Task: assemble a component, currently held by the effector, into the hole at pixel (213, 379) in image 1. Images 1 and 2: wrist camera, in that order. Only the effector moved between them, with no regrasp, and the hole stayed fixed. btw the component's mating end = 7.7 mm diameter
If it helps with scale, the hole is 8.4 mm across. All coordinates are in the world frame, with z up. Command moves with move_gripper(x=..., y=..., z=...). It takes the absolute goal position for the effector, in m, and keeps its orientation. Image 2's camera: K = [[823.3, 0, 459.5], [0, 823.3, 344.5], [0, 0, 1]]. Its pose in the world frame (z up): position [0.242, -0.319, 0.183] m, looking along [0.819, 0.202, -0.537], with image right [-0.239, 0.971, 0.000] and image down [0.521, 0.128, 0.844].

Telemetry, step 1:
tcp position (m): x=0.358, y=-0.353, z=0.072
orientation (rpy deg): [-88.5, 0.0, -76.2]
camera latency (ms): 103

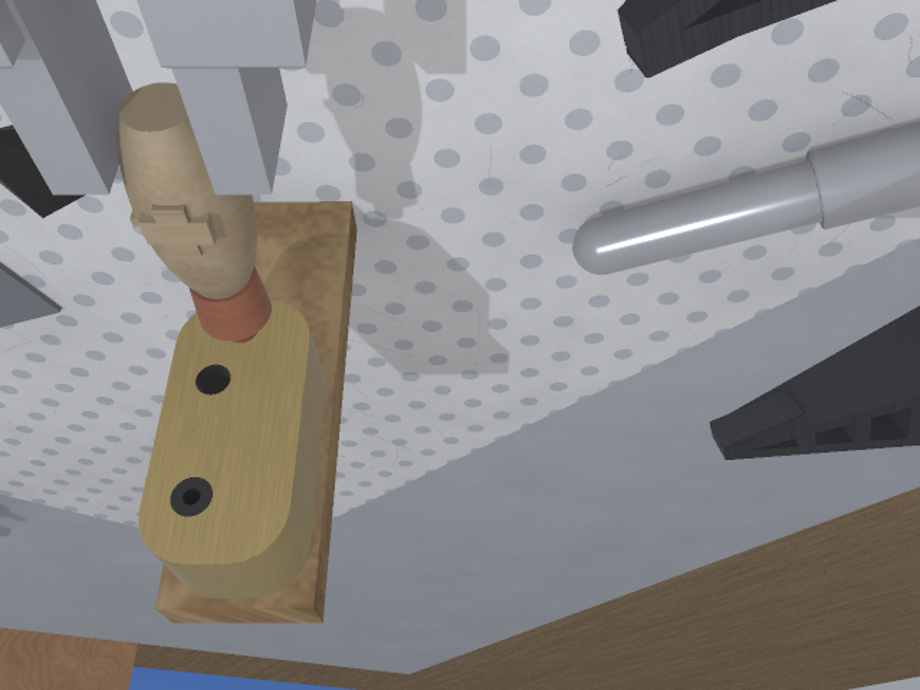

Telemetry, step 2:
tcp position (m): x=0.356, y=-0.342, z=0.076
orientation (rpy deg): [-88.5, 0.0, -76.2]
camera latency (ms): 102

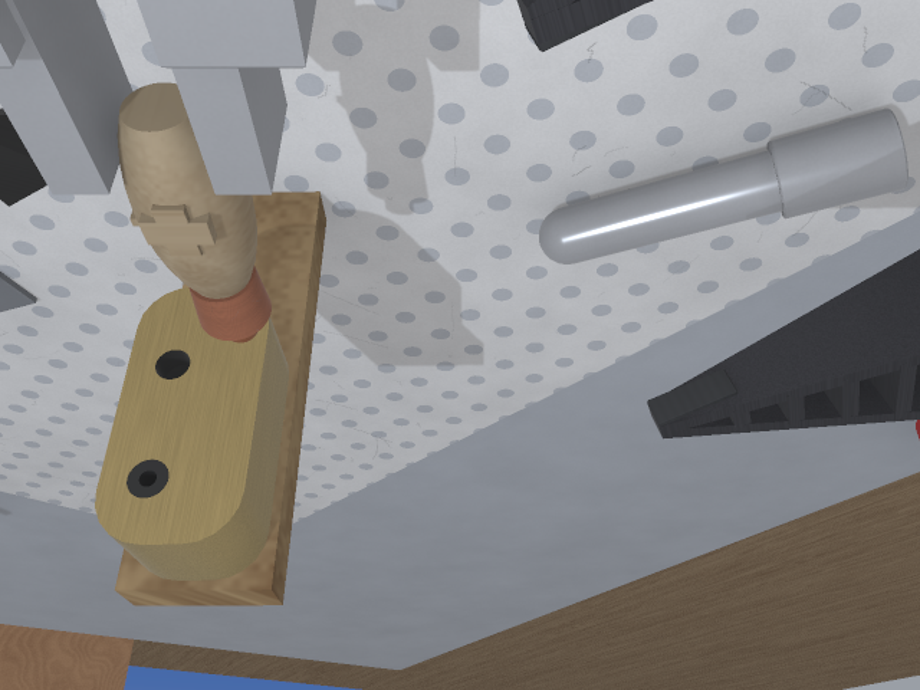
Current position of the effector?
x=0.356, y=-0.342, z=0.076
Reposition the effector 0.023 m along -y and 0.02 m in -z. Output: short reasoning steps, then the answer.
Now at x=0.356, y=-0.342, z=0.076
Move by x=0.000, y=-0.023, z=-0.020
x: 0.356 + 0.000 = 0.356
y: -0.342 - 0.023 = -0.365
z: 0.076 - 0.020 = 0.056
Final answer: move_gripper(x=0.356, y=-0.365, z=0.056)
